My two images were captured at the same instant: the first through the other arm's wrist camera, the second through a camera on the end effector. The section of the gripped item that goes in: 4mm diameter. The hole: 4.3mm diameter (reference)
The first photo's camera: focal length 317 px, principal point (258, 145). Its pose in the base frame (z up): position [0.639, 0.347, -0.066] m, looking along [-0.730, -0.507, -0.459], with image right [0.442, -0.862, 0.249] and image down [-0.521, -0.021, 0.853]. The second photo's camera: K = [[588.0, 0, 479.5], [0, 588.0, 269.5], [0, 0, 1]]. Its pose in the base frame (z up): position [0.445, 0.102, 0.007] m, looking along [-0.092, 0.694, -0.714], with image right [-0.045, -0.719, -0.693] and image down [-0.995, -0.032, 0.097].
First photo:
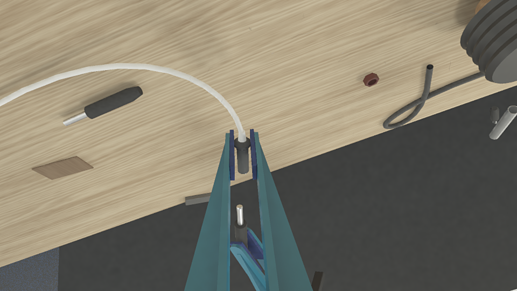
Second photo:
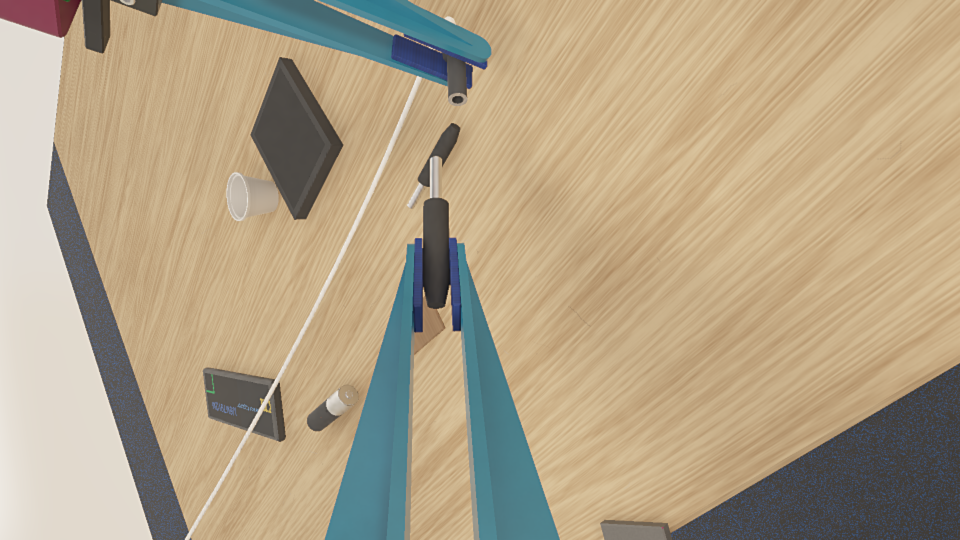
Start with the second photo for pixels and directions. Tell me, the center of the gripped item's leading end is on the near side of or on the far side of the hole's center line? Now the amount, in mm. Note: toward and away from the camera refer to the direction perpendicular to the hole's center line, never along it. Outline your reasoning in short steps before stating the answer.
The second photo: tip at (436, 158), hole at (457, 99)
The first photo: tip at (239, 206), hole at (243, 169)
Let g be the gap along the axis, d the offset away from the second photo's camera, and s the offset to the right in the second photo
s ≈ -8.2 mm
In the second photo it looks 19.0 mm out along the axis: 0.77 g + 0.64 d + 0.02 s = 19.0
In the first photo it looks 23.2 mm out along the axis: 0.7 g - 0.32 d - 0.63 s = 23.2
Solving: g = 25.5 mm, d = -0.7 mm
Final answer: 0.7 mm to the near side
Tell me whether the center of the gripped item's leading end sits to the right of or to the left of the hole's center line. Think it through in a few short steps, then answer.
Tip at (436, 158), hole at (457, 99)
Gap along the axis ≈ 25.3 mm
Pushed straight in, it lands at (434, 99)
Its miss has a component of 23.0 px left
Scale that way ≈ 2.8 px/mm
Offset = 23.0 / 2.8 = 8.2 mm
Final answer: Left
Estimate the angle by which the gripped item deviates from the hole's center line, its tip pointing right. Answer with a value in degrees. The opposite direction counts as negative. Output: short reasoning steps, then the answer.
Tip at (436, 158)
50 mm back along its center line: (436, 294)
If it were straight, that would be at (439, 295)
The difference has a component of 2.7 px left
At about 3.29 px/mm, that's 2.7 / 3.29 = 0.8 mm
Its back end leans asin(0.8 / 50) = 1° that way, so its tip points right
Final answer: +1
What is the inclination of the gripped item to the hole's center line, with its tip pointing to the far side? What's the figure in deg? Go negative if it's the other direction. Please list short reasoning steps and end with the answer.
If it were straight, the gripped item would be seen about 55° from end-on
It's seen about 55° from end-on
Its back end leans 55 - 55 = 0°
Final answer: 0
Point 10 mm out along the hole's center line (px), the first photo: (243, 181)
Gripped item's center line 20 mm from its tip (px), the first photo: (240, 225)
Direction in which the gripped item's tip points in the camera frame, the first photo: [0.00, -0.77, -0.64]
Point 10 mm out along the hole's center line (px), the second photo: (458, 122)
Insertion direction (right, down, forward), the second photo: [-0.05, -0.91, 0.40]
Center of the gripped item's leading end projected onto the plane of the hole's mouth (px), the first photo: (238, 179)
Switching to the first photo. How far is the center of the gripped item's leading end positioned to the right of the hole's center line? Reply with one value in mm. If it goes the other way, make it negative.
-3.4
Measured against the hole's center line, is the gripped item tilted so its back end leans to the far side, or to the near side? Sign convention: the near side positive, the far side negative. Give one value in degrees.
+1
